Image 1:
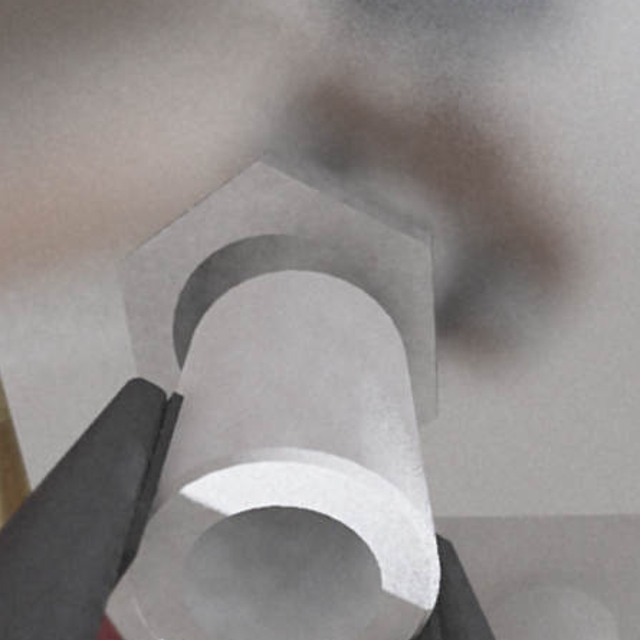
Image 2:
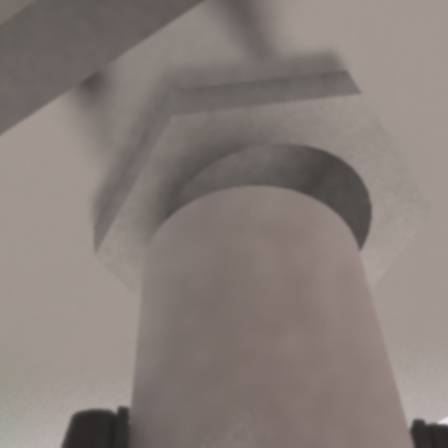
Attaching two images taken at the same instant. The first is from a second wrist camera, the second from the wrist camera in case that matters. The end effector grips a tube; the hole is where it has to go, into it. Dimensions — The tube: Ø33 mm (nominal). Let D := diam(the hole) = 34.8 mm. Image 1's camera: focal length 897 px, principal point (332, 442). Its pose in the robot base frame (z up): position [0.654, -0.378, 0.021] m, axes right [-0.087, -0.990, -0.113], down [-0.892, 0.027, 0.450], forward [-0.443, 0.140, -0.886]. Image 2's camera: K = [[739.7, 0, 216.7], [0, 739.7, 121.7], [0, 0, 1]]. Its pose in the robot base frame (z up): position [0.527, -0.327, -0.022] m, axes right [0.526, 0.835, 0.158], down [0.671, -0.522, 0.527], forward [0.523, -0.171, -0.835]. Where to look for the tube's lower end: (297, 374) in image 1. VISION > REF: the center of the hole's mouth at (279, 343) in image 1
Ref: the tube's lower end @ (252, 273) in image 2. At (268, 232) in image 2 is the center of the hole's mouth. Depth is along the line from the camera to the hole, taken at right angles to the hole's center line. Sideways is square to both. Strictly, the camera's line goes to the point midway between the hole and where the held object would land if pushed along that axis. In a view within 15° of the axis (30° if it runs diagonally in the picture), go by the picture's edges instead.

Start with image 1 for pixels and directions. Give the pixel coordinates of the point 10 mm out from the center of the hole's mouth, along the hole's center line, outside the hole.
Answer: (268, 367)
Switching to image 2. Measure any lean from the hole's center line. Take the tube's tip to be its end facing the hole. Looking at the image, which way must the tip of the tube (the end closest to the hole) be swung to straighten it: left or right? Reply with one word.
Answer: left
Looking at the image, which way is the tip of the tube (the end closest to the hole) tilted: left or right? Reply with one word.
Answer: right
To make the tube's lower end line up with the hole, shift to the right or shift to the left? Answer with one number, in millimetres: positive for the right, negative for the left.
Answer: 4.3
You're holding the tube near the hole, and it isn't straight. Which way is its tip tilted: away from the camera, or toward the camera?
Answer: away
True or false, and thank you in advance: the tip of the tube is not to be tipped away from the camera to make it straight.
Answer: True
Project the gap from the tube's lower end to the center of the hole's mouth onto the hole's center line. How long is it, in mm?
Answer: 8.4 mm
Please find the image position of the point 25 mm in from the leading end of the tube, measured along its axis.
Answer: (264, 414)
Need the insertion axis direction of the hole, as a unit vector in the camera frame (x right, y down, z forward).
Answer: [-0.16, -0.53, 0.84]
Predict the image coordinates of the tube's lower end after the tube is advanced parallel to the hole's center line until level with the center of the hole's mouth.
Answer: (241, 237)
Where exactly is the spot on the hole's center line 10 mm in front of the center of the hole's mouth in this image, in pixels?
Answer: (282, 276)
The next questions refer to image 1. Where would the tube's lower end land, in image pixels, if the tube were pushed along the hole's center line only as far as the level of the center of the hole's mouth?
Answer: (305, 354)
